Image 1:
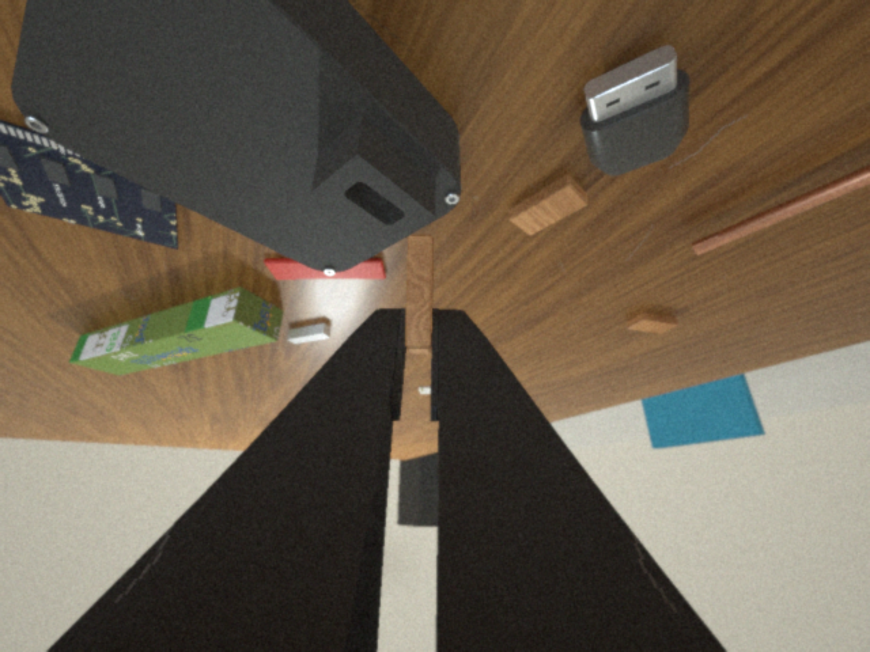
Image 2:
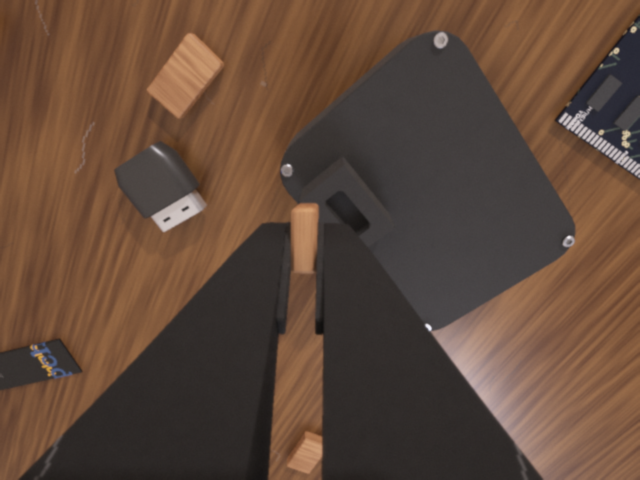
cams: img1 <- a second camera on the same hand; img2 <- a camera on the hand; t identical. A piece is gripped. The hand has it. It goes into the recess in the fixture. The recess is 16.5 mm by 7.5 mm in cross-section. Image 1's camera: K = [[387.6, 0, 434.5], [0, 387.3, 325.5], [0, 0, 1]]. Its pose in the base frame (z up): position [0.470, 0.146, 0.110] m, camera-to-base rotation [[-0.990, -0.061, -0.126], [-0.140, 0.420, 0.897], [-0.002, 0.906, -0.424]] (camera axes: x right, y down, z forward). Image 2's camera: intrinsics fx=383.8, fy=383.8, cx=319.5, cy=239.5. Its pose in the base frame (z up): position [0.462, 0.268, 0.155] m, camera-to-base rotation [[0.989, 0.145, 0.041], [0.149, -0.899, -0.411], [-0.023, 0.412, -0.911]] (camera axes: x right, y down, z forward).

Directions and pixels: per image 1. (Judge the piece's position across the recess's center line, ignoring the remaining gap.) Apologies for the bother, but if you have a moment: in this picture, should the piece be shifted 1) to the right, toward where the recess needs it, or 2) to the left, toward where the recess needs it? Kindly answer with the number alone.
2
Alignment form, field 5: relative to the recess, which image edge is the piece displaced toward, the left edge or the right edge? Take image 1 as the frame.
Right edge
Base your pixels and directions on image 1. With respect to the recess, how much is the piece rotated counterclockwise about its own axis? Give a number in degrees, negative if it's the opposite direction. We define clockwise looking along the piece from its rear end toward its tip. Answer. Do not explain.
-41
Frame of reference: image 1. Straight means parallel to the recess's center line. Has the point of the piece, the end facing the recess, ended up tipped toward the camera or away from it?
Toward the camera
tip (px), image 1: (421, 244)
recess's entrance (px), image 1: (375, 204)
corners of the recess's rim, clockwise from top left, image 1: (341, 194), (360, 179), (407, 214), (388, 226)
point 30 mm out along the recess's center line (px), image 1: (366, 306)
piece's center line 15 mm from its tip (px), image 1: (420, 304)
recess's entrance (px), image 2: (348, 214)
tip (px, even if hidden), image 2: (308, 228)
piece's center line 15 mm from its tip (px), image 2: (305, 235)
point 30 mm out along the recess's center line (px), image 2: (353, 256)
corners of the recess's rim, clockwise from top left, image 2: (322, 203), (341, 188), (372, 226), (354, 239)
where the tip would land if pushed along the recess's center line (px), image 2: (310, 213)
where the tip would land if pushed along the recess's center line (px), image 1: (422, 205)
